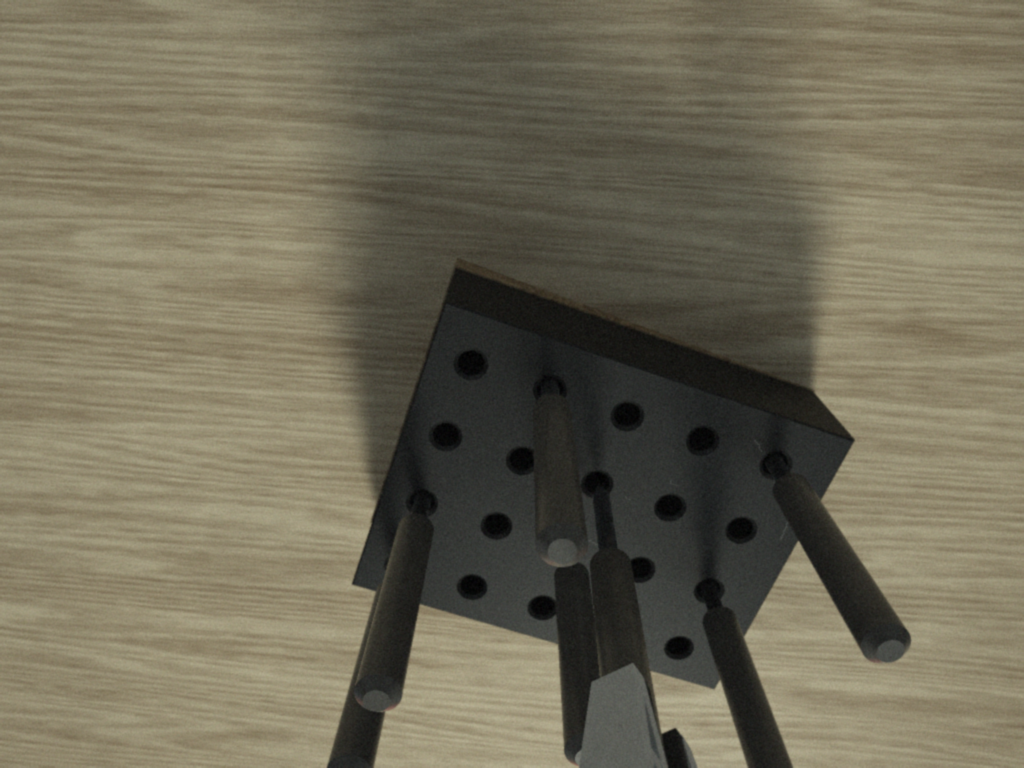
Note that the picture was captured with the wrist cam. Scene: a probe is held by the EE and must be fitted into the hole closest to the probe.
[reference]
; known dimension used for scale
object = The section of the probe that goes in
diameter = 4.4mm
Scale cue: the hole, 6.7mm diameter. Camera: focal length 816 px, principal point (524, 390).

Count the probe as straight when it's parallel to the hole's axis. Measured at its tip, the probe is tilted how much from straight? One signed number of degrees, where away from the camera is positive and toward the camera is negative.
+2°
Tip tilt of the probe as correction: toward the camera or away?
As correction, the tip should be tilted 2° toward the camera.
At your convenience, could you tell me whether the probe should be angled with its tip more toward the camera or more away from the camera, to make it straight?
Toward
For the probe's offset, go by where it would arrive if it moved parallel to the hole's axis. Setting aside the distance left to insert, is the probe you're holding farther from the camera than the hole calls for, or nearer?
Nearer
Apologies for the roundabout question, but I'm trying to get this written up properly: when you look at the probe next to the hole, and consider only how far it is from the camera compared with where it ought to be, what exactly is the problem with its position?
It's too close to the camera
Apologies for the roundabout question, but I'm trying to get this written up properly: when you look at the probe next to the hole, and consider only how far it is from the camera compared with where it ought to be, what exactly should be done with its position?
Move it farther from the camera
